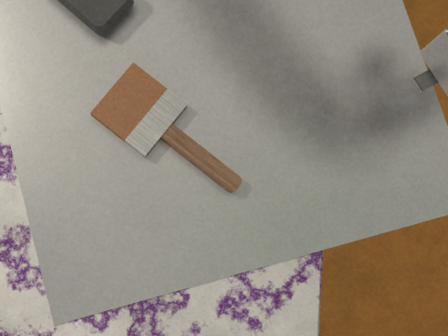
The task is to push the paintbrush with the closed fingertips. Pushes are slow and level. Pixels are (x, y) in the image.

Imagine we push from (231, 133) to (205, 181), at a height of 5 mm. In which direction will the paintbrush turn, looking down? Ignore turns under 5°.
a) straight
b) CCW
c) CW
c
